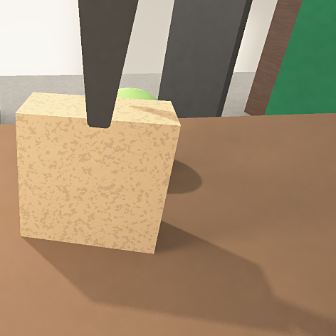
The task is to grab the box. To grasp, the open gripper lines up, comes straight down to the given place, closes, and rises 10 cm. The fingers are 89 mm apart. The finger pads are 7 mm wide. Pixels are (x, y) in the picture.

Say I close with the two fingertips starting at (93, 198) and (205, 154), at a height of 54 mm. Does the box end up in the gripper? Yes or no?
No
